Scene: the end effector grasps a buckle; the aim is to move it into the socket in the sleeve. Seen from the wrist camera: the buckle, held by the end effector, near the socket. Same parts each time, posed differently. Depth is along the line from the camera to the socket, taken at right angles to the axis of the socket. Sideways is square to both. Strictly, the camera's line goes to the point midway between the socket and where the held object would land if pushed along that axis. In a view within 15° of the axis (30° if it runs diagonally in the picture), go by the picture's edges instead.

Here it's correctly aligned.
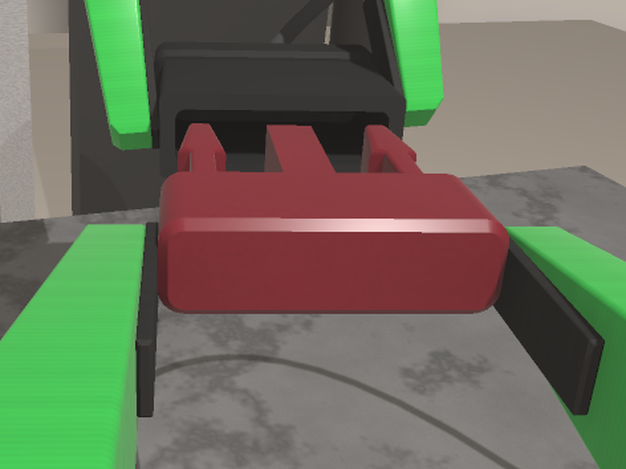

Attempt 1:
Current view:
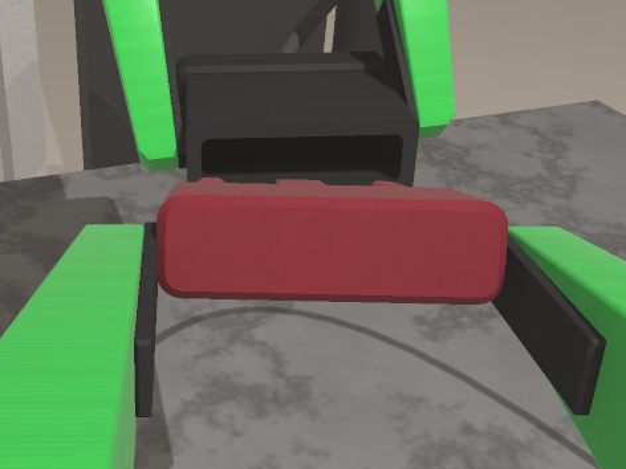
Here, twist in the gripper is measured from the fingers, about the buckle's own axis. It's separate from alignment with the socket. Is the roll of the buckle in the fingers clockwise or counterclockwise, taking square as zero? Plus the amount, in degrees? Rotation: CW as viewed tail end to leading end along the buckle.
clockwise, 1 degree

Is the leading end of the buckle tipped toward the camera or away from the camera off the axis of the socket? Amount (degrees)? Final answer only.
away, 20 degrees

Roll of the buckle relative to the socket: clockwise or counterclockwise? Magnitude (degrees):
clockwise, 2 degrees
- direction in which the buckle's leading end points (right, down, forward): [0.01, -0.14, 0.99]

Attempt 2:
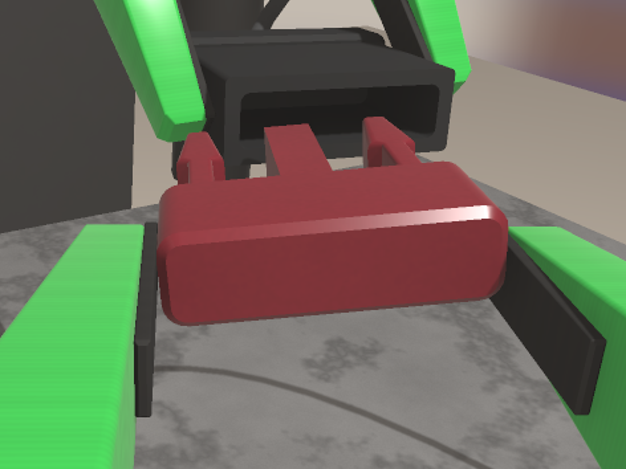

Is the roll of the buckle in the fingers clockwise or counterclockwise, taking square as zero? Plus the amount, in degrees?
counterclockwise, 6 degrees

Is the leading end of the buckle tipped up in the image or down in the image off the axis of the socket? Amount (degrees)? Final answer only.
up, 1 degree

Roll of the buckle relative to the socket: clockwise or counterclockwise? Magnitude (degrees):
counterclockwise, 6 degrees
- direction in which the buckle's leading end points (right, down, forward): [-0.04, -0.39, 0.92]

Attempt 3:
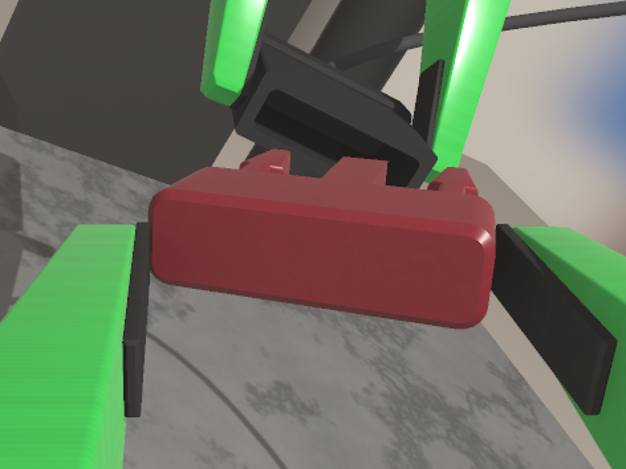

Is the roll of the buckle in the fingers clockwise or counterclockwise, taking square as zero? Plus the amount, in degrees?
clockwise, 2 degrees

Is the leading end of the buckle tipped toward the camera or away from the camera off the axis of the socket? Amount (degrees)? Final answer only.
away, 18 degrees

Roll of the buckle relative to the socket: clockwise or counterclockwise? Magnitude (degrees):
counterclockwise, 26 degrees
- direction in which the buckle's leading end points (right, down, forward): [0.31, -0.23, 0.92]

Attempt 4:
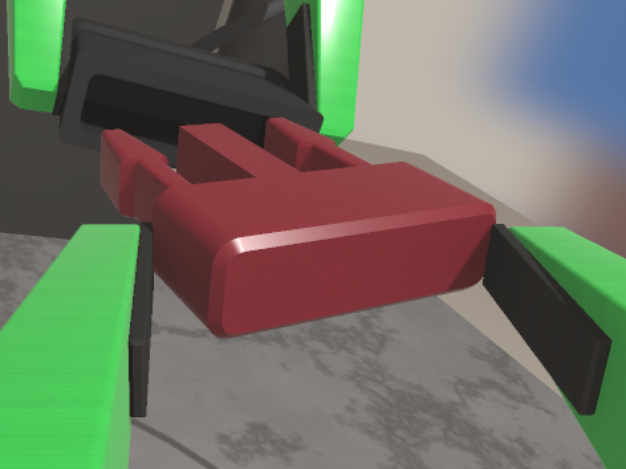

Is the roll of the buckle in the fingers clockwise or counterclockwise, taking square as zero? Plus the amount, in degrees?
clockwise, 3 degrees

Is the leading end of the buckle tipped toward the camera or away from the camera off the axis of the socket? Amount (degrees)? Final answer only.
toward, 14 degrees

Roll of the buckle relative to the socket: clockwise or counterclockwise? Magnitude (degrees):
counterclockwise, 13 degrees
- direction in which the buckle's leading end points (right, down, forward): [-0.46, -0.38, 0.80]

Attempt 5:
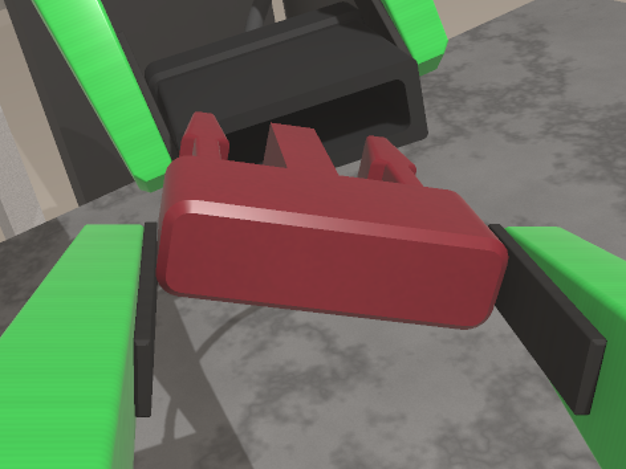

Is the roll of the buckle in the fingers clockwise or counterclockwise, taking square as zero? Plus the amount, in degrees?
clockwise, 7 degrees

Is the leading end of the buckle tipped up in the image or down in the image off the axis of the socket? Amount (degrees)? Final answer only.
down, 4 degrees

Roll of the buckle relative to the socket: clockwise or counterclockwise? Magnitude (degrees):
clockwise, 24 degrees
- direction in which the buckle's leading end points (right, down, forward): [-0.04, -0.39, 0.92]

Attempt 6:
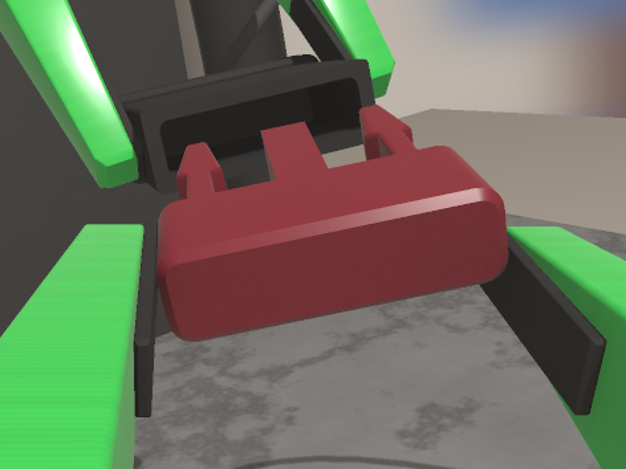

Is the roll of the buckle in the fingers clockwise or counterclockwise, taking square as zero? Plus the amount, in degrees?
counterclockwise, 13 degrees

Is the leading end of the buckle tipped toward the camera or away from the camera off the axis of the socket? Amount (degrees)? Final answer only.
away, 7 degrees

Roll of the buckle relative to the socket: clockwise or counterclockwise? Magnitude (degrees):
counterclockwise, 1 degree
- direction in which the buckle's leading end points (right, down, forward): [-0.04, -0.39, 0.92]

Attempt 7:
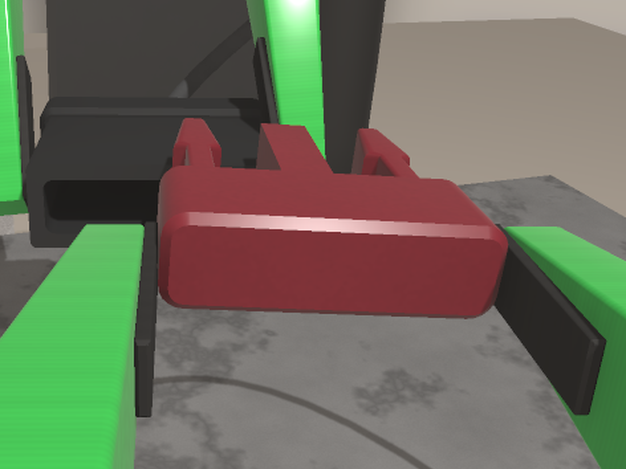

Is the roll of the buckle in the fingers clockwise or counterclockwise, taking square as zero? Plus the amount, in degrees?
clockwise, 3 degrees

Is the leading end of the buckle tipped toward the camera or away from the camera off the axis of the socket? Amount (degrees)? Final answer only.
0 degrees

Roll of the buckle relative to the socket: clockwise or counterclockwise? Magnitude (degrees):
clockwise, 3 degrees
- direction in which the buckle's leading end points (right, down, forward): [-0.07, -0.39, 0.92]
